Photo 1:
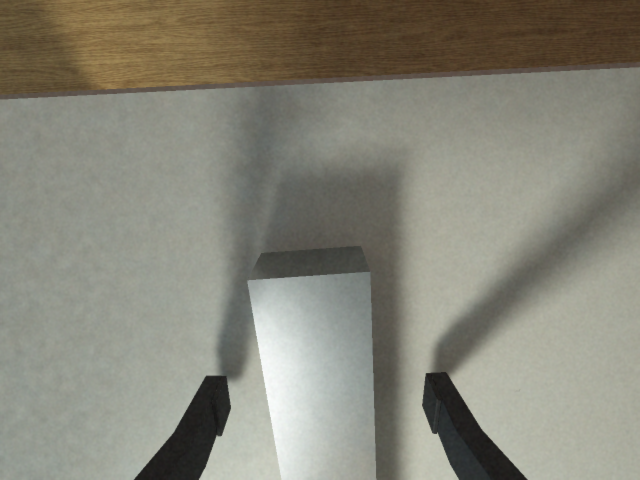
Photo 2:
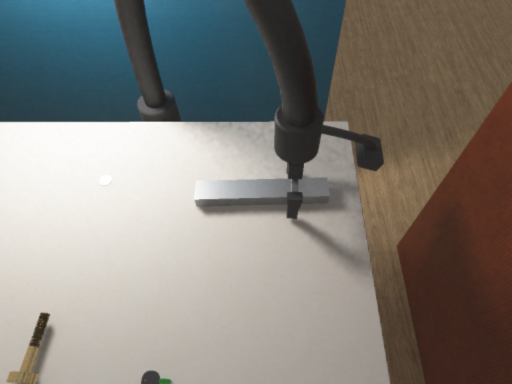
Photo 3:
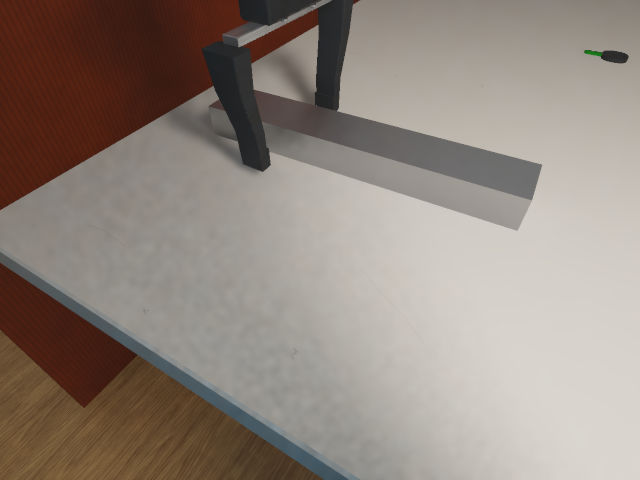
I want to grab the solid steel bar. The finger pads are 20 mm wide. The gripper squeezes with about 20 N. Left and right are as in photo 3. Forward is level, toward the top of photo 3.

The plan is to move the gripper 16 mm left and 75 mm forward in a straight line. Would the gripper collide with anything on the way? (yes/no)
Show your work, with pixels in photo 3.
Path of the gripper's tip: (294, 134) to (281, 93)
Height above the table: 8 mm to 8 mm
After 31 mm, a finger hits the solid steel bar at (247, 136).
Answer: yes
